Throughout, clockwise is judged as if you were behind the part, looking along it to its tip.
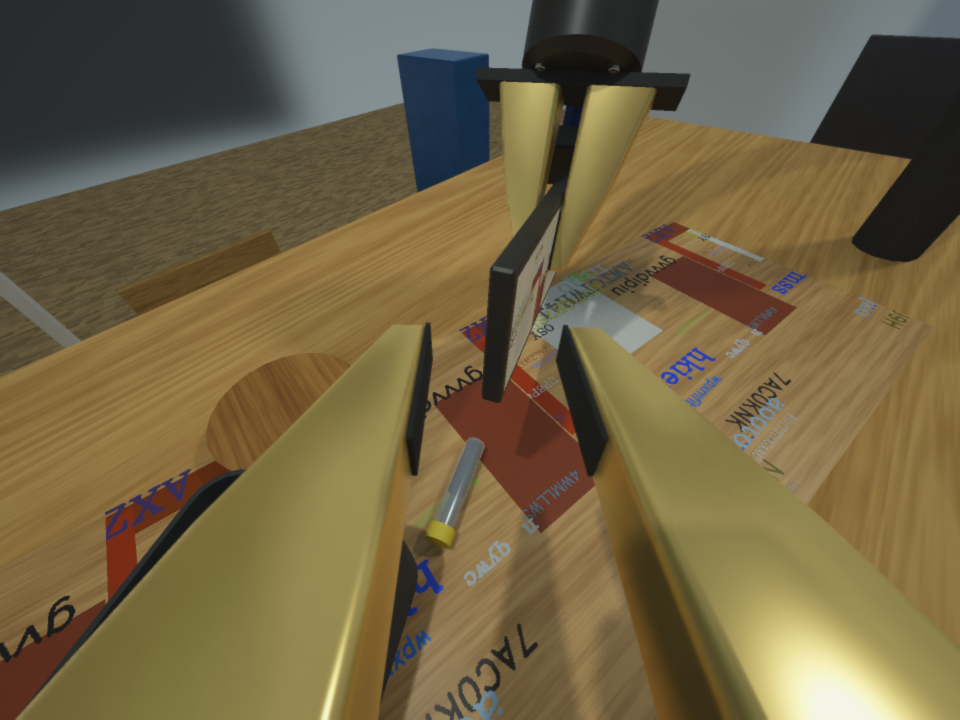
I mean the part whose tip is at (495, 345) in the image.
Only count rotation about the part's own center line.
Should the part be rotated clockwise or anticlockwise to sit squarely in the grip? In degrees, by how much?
Clockwise, 2°
